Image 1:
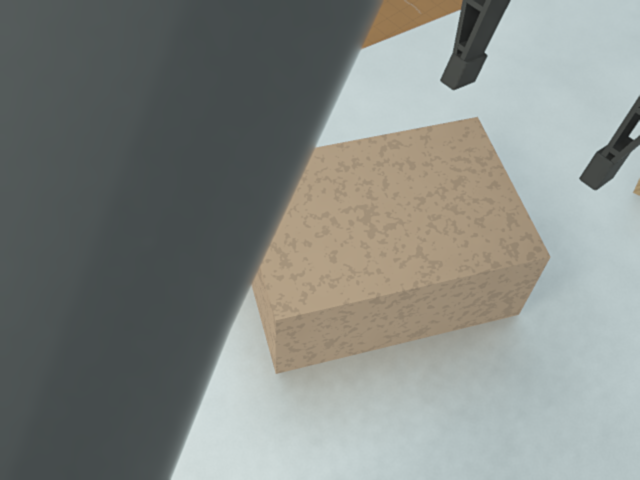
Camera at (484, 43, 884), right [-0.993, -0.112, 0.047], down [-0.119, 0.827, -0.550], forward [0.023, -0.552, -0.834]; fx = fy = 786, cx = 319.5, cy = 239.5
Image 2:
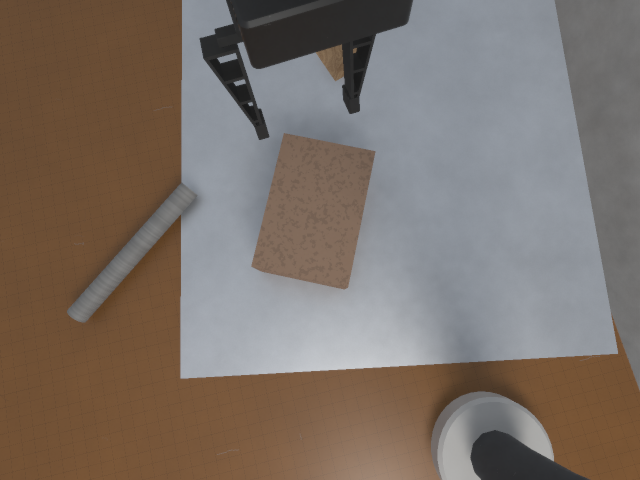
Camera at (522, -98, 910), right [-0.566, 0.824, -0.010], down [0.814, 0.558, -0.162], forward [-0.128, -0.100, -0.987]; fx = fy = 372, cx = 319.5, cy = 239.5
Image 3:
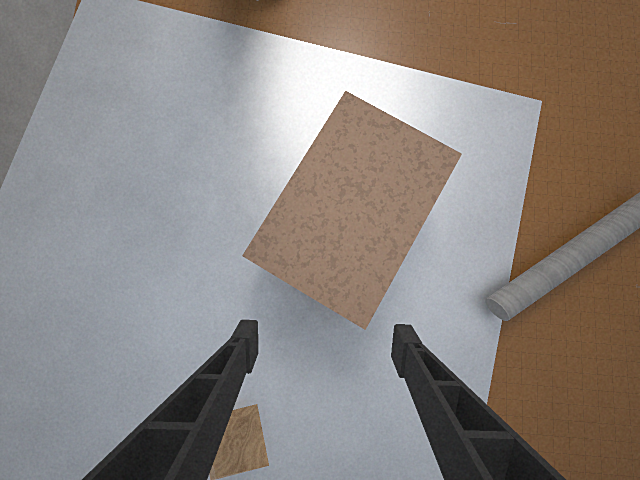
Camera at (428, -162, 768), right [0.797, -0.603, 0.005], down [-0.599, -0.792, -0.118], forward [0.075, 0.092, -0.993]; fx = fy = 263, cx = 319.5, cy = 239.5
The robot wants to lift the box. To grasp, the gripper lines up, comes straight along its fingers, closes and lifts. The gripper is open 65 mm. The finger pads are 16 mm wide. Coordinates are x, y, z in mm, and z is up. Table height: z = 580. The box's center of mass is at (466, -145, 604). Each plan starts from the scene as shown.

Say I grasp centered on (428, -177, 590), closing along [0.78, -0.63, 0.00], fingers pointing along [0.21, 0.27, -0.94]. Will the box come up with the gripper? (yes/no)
no

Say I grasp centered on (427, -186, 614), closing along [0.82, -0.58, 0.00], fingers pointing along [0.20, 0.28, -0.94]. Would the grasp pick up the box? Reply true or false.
false
